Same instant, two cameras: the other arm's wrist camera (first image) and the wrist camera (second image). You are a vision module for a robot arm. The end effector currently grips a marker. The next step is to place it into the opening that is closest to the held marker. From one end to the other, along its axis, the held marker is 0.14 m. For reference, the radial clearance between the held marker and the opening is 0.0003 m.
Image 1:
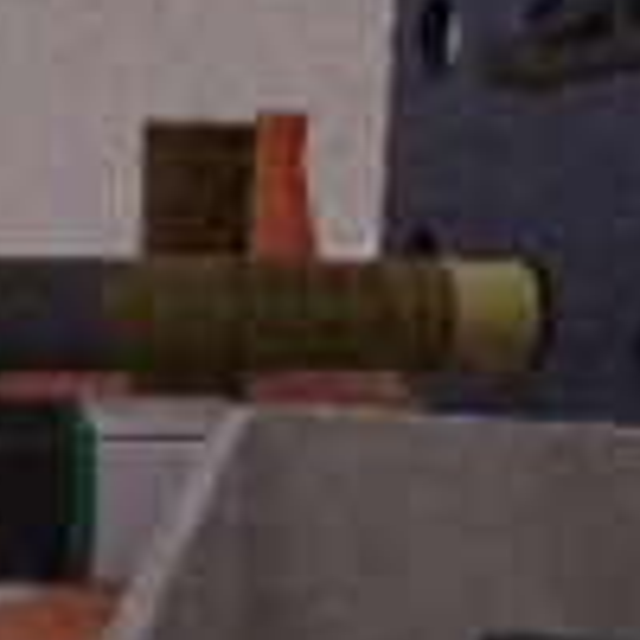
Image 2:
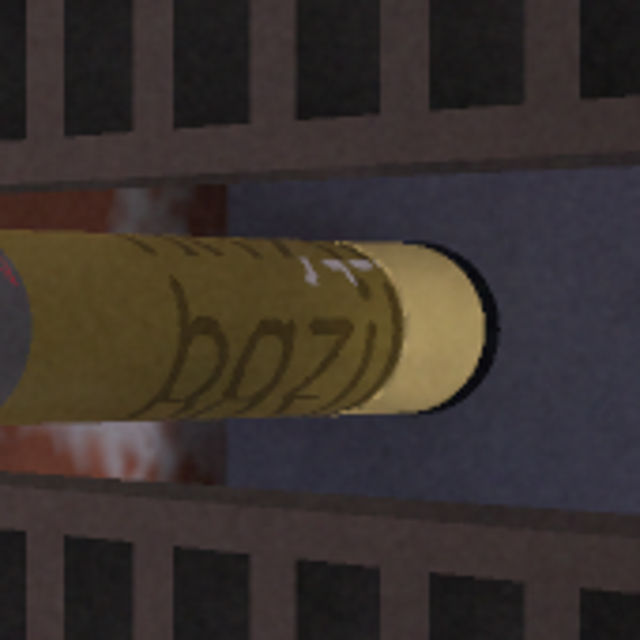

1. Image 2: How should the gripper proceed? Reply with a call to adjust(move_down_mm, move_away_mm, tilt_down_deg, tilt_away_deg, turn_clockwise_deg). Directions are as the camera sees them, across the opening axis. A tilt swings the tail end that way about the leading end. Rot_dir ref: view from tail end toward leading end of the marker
adjust(0.0, 0.0, 0, 0, 0)
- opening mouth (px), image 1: (527,316)
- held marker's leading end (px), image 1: (521,316)
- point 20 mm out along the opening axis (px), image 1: (404,315)
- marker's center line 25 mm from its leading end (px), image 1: (364,315)
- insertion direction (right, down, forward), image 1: [0.94, 0.00, 0.33]
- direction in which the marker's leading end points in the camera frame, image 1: [0.95, 0.00, 0.32]
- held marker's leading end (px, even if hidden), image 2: (405,328)
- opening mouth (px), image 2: (412,328)
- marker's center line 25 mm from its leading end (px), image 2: (248,328)
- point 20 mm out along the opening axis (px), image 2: (288,329)
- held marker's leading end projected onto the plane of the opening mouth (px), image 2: (411,328)
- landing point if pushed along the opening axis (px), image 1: (527,316)

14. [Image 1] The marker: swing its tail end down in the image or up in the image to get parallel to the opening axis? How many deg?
0°
